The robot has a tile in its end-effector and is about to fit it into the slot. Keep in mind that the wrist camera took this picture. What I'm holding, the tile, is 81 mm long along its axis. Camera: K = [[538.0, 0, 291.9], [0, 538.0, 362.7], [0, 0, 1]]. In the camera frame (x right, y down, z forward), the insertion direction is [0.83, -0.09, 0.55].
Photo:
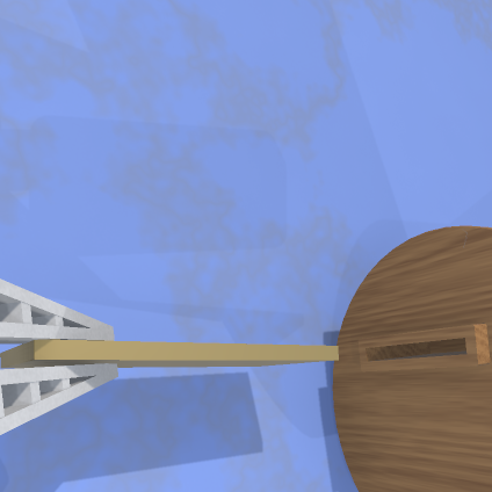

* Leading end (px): (295, 357)
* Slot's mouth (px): (410, 350)
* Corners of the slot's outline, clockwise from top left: (365, 348), (465, 337), (466, 354), (366, 361)
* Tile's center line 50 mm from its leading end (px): (145, 356)
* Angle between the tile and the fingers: 44°
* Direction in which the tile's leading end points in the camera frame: [0.80, 0.00, 0.60]
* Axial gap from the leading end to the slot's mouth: 29.1 mm
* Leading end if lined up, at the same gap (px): (339, 359)
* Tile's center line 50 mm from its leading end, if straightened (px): (142, 373)
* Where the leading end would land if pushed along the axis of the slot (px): (363, 349)

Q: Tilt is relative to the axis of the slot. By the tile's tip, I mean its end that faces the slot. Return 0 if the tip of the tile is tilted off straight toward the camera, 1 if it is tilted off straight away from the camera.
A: 1

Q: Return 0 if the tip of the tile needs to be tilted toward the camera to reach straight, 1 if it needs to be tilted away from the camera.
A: 0

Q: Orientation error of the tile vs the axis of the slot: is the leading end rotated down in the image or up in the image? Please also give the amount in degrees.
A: Down, 5°

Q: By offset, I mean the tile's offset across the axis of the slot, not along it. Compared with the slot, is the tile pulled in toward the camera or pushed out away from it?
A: Pushed out
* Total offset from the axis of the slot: 22.5 mm
